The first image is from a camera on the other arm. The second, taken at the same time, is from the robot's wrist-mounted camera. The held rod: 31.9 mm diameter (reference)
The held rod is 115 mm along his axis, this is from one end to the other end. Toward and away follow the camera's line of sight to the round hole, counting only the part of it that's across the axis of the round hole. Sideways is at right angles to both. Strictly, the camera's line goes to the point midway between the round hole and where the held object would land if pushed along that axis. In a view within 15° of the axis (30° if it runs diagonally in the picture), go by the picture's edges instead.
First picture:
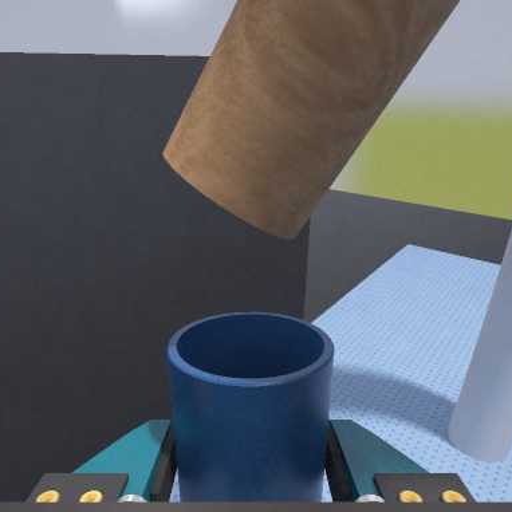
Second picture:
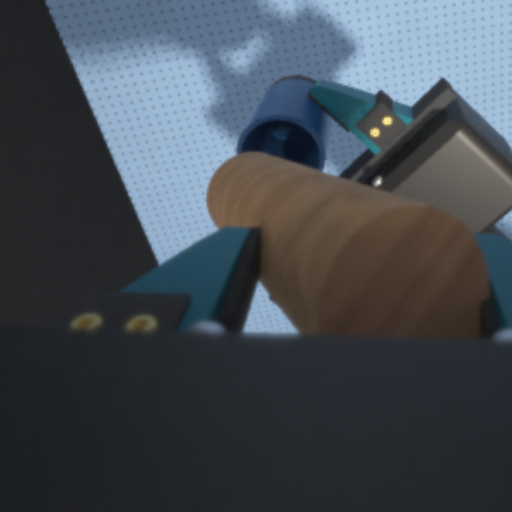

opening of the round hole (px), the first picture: (250, 341)
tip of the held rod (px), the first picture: (232, 193)
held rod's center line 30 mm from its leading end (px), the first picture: (318, 49)
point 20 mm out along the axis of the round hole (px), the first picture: (250, 255)
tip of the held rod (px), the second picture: (251, 195)
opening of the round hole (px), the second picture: (280, 156)
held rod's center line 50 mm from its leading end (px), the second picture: (291, 222)
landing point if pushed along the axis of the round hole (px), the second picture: (268, 156)
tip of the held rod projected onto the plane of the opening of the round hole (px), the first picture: (235, 333)
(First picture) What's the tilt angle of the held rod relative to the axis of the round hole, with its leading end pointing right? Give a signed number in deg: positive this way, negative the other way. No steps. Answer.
-32
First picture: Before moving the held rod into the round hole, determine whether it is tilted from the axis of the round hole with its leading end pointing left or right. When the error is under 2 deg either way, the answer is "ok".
left
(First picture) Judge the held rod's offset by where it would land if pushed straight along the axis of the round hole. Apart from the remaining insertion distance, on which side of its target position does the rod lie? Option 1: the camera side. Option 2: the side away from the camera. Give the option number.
2
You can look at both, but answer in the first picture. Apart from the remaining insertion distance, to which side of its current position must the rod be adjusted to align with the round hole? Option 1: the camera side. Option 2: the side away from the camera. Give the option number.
1
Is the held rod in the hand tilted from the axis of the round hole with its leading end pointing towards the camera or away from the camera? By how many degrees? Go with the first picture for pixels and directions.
away, 7 deg
